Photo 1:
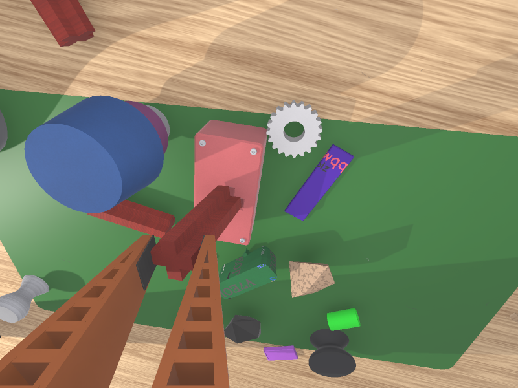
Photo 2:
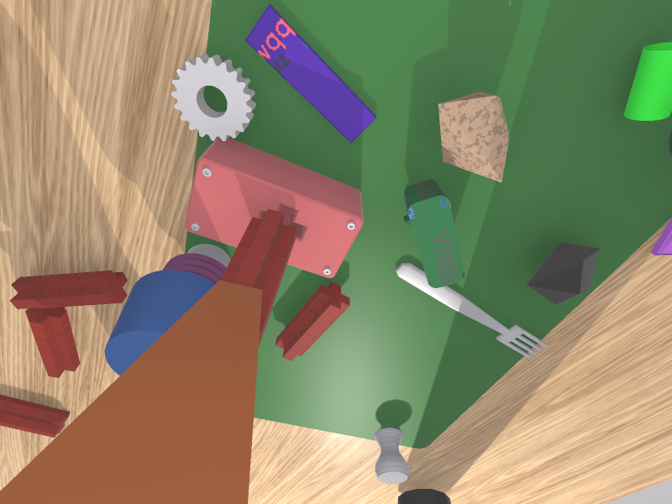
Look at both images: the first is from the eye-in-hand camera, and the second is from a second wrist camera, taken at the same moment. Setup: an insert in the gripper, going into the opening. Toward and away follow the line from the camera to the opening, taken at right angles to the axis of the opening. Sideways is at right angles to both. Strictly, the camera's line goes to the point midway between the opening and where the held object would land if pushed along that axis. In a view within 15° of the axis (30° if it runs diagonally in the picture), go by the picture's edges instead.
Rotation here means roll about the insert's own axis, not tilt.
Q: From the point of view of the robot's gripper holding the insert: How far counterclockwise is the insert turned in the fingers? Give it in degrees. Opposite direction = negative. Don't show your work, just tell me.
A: 3
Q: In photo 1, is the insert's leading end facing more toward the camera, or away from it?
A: away
